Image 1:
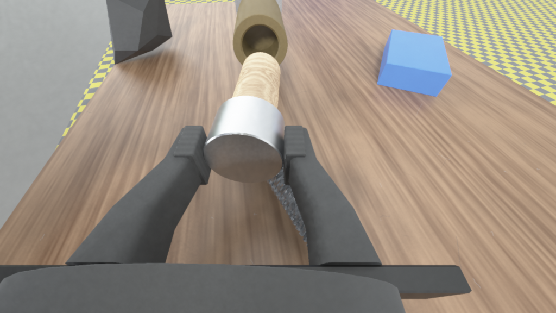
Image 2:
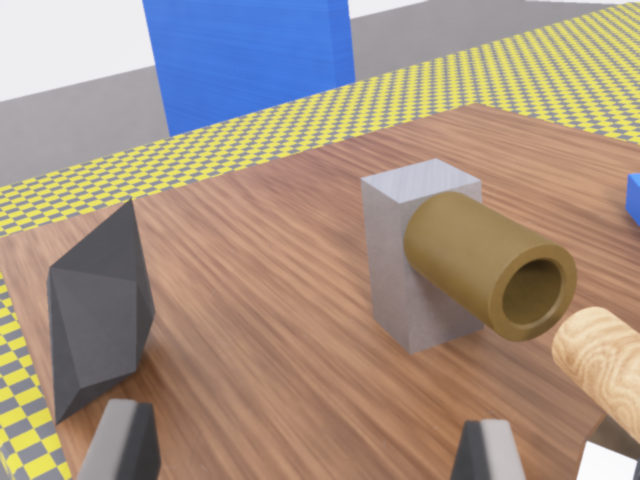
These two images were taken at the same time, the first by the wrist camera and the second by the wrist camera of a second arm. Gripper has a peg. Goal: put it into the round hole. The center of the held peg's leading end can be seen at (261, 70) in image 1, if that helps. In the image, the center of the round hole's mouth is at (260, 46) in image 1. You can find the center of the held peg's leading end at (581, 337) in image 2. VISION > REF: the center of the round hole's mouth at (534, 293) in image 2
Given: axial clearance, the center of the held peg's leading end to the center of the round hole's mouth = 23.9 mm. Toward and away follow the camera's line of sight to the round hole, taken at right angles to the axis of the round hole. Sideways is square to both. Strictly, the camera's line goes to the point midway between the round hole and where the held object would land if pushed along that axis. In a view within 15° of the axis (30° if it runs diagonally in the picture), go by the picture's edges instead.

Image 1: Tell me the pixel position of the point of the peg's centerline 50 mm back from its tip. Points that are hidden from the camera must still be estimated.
(251, 121)
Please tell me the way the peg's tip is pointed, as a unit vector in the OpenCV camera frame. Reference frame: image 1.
[0.06, -0.78, 0.62]
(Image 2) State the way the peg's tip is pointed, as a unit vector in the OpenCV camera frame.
[-0.27, -0.38, 0.88]
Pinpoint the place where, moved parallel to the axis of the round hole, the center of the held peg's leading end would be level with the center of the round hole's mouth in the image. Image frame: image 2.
(534, 305)
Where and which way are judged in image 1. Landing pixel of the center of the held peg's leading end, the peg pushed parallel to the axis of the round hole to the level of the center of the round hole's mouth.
(261, 54)
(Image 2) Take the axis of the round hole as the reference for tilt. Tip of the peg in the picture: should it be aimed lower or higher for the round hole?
lower
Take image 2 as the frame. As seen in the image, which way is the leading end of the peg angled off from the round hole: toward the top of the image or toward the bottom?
top
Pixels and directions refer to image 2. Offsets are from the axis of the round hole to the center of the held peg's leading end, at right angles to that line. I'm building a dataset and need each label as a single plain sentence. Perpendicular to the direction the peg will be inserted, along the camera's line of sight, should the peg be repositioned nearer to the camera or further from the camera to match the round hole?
It should be repositioned nearer to the camera.
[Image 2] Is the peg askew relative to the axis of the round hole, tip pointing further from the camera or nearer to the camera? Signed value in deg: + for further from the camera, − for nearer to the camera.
5
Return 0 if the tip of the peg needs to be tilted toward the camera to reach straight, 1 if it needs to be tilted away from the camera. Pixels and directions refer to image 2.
0
